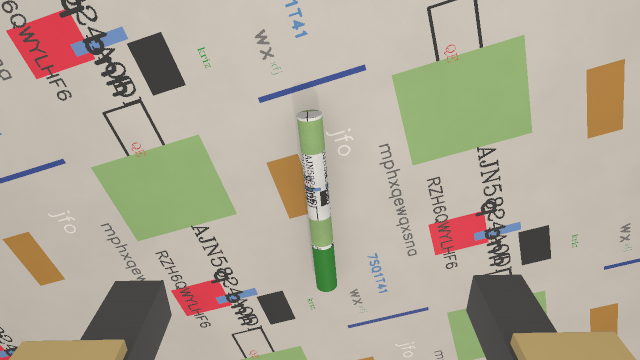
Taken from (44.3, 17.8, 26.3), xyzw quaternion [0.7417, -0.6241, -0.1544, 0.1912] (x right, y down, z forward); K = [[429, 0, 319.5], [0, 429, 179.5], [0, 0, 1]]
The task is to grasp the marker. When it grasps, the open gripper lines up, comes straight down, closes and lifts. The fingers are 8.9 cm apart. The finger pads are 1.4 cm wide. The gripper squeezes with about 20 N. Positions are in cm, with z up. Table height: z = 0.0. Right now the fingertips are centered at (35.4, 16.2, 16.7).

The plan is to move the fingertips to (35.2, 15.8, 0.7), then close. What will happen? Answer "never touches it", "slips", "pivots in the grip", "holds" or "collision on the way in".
holds

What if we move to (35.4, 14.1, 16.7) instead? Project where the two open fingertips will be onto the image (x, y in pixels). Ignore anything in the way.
(239, 304) and (535, 300)

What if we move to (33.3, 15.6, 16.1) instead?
(191, 332) and (458, 327)

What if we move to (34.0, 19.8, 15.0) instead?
(75, 276) and (338, 272)

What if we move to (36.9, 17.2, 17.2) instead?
(126, 261) and (458, 256)
